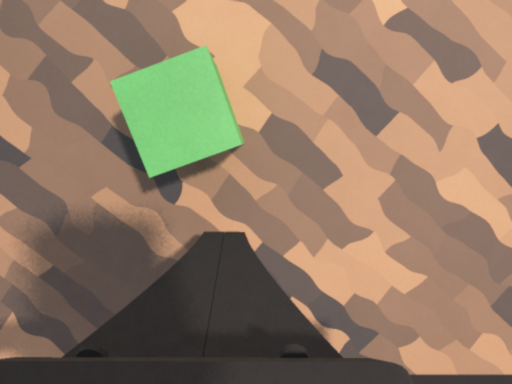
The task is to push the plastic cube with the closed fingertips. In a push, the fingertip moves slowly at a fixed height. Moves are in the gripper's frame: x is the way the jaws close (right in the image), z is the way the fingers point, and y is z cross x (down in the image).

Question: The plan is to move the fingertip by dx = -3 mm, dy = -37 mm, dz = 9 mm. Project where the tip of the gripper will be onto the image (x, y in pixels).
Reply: [215, 133]

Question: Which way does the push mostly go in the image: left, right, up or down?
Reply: up

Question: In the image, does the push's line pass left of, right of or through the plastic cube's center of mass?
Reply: Right of it

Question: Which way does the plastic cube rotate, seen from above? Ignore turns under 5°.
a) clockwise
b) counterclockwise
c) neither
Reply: b

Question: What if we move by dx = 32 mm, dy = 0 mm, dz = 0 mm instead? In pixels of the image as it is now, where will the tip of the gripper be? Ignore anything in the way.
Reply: [315, 243]
